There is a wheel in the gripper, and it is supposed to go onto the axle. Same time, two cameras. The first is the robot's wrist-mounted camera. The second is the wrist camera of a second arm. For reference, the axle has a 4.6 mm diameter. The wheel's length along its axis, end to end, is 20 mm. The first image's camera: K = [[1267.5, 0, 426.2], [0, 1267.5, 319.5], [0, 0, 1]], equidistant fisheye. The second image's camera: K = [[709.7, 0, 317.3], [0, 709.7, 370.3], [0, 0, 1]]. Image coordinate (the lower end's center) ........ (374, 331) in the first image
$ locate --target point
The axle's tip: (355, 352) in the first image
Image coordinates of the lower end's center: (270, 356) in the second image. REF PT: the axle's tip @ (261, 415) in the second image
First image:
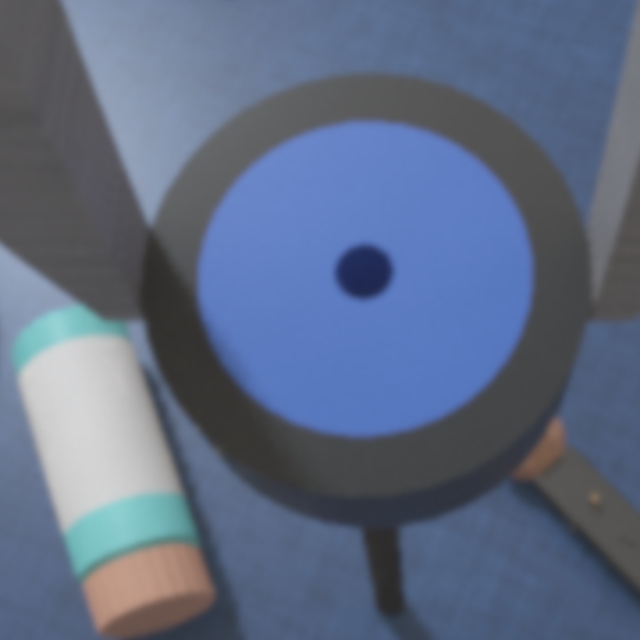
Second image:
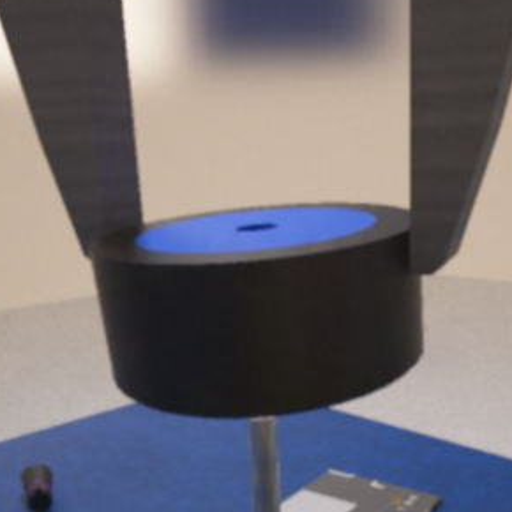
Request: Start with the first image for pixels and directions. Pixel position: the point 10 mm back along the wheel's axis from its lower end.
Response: (369, 303)
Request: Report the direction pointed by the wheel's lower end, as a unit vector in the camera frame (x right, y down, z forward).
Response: [0.02, 0.32, 0.95]
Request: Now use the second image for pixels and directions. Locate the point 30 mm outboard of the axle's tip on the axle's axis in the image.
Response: (251, 225)
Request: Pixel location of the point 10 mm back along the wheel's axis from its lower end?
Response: (263, 293)
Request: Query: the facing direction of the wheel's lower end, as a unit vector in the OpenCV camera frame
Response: [0.08, 0.93, 0.35]
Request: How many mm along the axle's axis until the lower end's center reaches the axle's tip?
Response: 10.4 mm
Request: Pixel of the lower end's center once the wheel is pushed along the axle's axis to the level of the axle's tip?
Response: (273, 420)
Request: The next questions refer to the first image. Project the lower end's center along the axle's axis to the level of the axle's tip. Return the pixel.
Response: (378, 365)
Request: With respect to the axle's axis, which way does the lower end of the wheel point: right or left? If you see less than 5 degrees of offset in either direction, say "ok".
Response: ok
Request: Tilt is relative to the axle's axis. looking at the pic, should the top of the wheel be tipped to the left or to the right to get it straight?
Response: right
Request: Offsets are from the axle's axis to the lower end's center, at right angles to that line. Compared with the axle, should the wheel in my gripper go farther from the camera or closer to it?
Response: It should go farther from the camera.
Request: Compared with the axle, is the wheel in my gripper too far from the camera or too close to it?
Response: It's too close to the camera.
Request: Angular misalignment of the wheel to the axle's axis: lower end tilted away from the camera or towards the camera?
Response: away
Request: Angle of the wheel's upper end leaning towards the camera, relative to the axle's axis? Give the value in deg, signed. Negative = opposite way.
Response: 5
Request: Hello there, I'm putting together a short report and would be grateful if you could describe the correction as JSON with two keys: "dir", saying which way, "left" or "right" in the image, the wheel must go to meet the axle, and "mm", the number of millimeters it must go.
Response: {"dir": "left", "mm": 2.6}
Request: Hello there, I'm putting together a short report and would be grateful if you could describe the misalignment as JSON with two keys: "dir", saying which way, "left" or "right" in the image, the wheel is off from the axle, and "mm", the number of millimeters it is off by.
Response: {"dir": "right", "mm": 2.6}
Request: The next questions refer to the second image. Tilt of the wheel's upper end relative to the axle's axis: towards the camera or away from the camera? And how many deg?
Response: 4 degrees towards
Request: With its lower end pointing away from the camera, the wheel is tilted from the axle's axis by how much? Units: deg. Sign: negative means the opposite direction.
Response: 4
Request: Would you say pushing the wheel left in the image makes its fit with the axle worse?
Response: No
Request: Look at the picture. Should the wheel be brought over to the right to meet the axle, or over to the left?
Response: left
